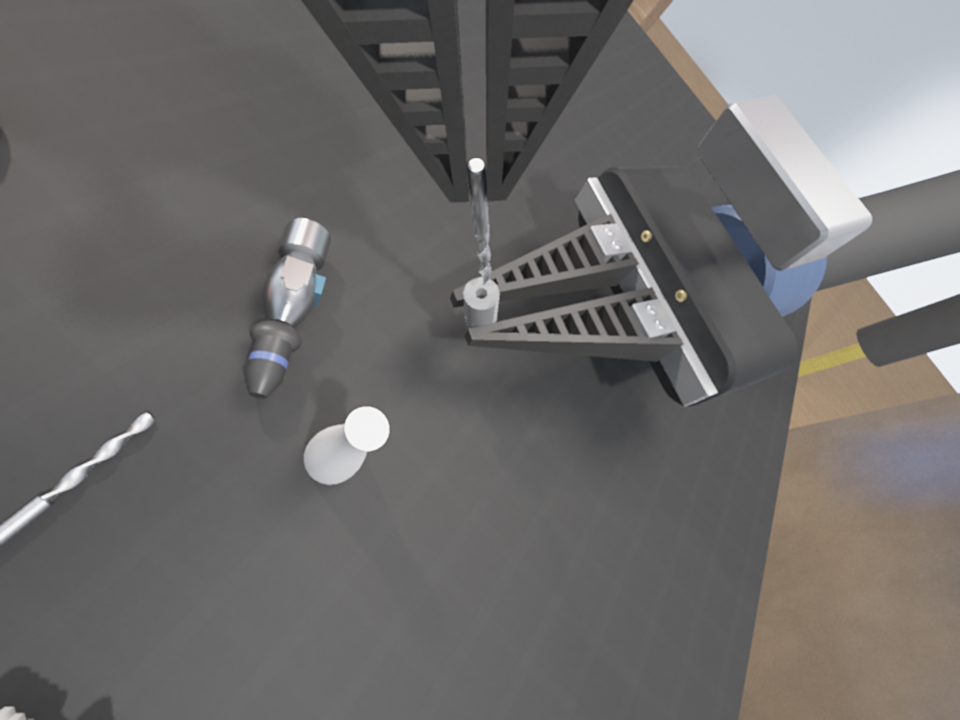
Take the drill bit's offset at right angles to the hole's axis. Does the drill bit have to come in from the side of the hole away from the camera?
Yes

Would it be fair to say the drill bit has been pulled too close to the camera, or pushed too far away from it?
pushed

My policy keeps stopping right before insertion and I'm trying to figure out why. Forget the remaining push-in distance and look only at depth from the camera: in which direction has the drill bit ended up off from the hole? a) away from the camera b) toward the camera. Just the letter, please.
a

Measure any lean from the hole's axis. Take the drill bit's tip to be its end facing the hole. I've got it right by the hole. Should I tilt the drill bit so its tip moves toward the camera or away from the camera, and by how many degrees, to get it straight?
Tip toward the camera, 2°

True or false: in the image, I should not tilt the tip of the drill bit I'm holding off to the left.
False

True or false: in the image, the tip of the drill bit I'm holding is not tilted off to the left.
True

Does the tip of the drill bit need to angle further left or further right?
Further left

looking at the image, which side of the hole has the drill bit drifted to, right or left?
right
